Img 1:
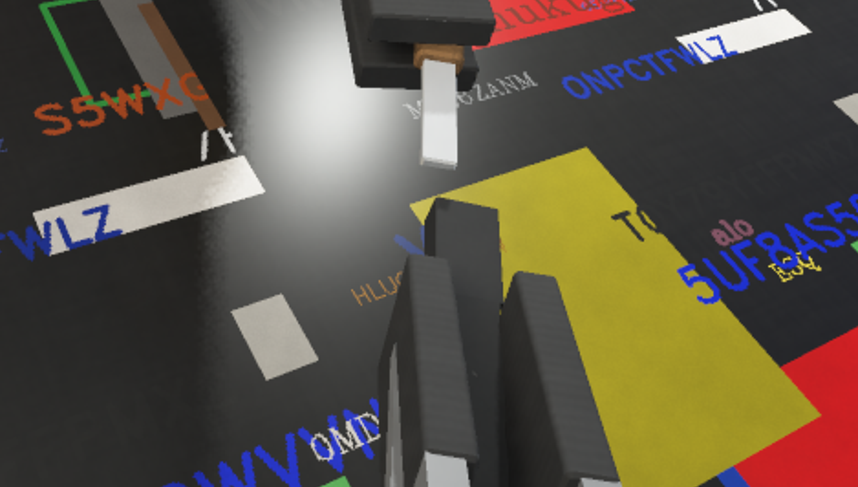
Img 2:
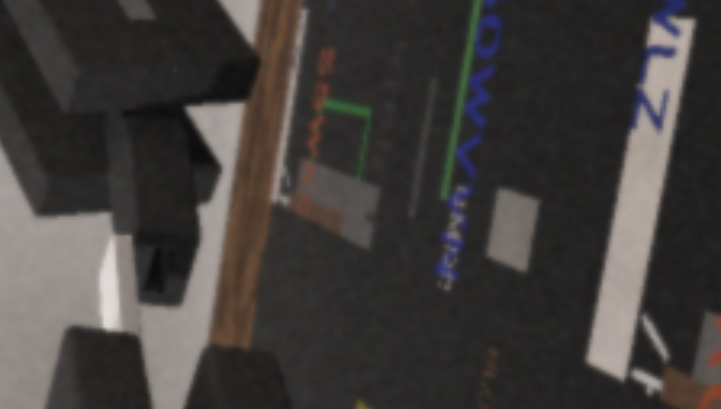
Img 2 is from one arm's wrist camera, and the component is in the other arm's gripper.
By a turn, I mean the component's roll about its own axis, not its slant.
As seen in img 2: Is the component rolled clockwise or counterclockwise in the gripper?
Counterclockwise
